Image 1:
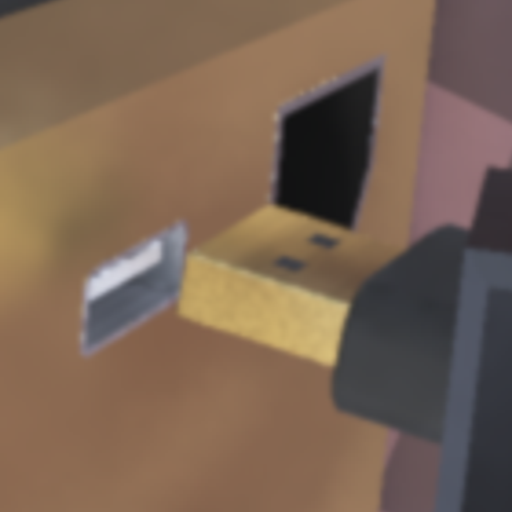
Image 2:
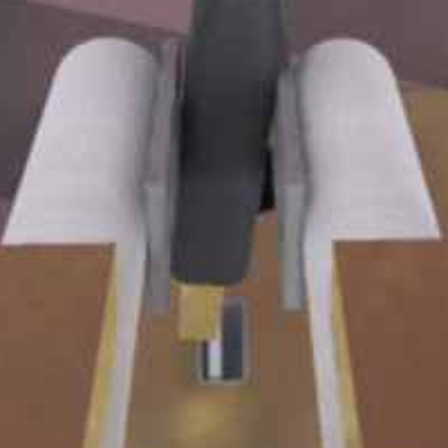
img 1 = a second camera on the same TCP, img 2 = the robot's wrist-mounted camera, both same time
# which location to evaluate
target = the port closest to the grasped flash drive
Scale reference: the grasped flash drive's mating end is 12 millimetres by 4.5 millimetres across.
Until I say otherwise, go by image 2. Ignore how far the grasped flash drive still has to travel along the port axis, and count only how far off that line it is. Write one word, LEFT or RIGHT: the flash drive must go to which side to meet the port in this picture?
RIGHT
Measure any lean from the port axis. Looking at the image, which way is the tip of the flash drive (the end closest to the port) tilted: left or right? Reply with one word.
left
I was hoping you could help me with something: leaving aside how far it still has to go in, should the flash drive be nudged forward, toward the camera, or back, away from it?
forward
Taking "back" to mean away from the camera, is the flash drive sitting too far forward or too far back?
too far back
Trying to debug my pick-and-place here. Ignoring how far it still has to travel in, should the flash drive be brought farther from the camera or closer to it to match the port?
Closer
